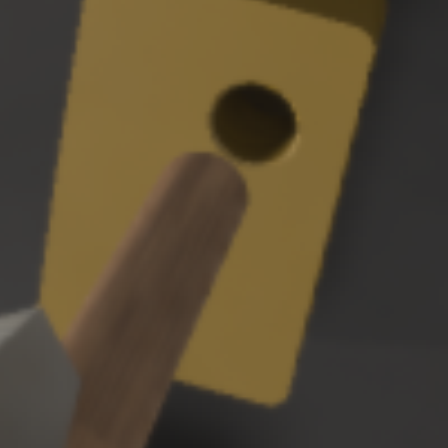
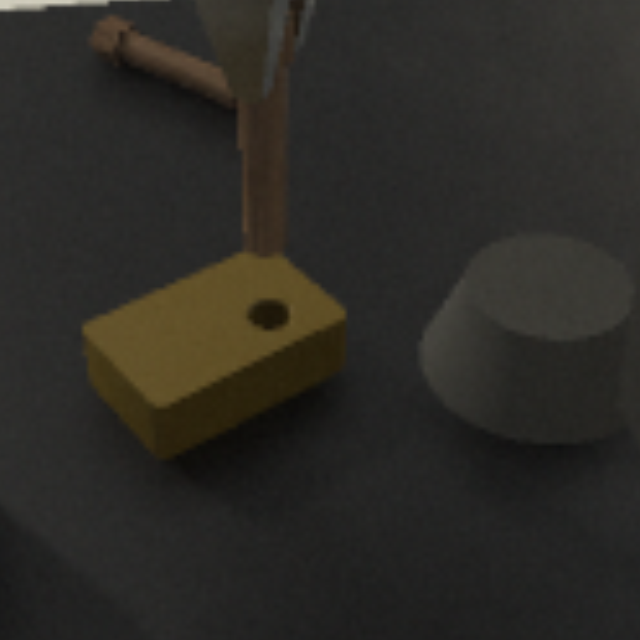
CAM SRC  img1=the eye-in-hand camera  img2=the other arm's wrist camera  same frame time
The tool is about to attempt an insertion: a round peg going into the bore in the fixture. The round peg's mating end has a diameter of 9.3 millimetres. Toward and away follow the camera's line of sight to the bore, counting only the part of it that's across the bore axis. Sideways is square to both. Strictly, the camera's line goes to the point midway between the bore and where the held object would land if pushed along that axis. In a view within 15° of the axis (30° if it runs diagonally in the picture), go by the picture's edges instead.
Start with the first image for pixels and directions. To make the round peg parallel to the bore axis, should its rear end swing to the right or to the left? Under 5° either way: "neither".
neither
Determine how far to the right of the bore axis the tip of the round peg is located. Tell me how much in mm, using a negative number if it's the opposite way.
-1.5
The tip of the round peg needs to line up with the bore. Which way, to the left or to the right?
Right
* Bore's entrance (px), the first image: (254, 125)
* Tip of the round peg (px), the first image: (203, 193)
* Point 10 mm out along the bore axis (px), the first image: (236, 161)
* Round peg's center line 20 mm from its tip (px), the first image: (151, 293)
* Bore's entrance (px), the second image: (269, 313)
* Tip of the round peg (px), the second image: (265, 244)
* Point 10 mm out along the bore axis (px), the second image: (269, 279)
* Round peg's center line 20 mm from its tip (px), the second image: (263, 168)
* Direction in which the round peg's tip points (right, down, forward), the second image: [0.04, 0.77, 0.64]
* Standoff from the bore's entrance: 19.0 mm
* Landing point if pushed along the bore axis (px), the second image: (266, 310)
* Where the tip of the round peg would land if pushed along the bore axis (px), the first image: (241, 121)
